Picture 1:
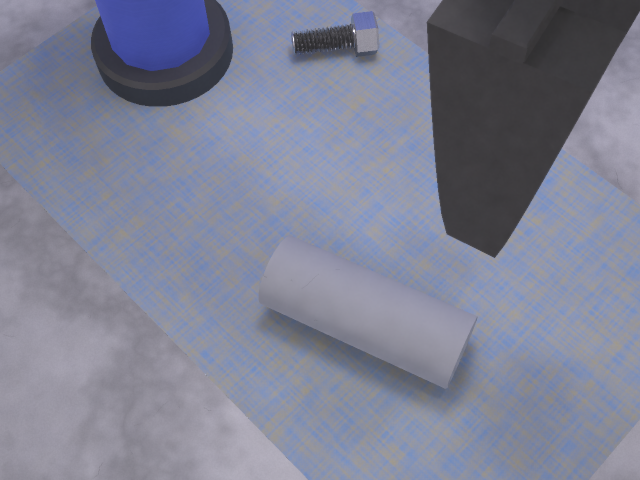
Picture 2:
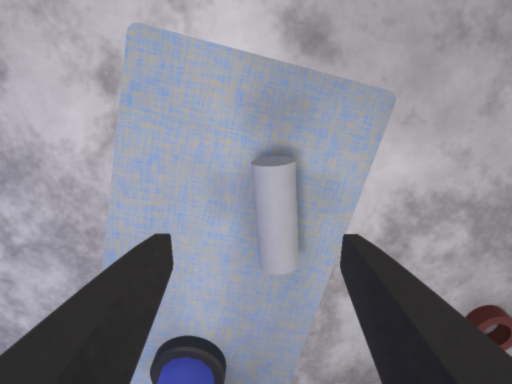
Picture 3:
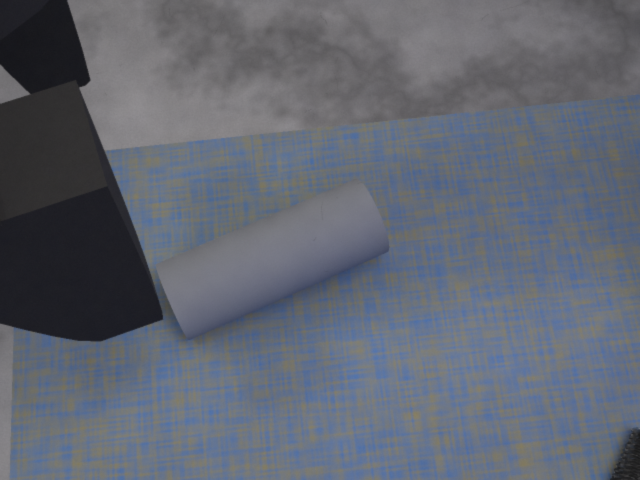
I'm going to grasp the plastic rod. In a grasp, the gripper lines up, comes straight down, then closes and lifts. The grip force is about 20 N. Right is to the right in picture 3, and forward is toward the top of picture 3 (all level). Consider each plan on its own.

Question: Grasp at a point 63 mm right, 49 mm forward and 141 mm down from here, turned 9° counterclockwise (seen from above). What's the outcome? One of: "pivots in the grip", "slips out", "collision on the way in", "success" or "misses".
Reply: slips out

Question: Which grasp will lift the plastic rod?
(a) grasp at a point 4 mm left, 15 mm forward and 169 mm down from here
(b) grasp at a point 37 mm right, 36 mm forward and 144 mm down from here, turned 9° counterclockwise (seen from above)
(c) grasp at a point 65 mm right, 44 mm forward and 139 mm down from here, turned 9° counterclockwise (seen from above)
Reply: (a)

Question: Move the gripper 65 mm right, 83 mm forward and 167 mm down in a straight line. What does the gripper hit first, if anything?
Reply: The plastic rod

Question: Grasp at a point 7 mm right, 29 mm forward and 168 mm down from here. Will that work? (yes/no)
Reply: yes

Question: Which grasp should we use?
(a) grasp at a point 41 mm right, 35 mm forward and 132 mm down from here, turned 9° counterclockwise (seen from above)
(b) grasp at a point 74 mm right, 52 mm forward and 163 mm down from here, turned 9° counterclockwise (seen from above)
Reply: (b)

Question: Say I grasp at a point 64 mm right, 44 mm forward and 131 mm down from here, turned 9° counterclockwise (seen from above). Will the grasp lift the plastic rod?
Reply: No.

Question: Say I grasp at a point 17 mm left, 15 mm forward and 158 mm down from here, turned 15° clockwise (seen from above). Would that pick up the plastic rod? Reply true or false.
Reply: false

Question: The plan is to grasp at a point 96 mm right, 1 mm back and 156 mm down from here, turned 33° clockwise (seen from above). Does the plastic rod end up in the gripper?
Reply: No.
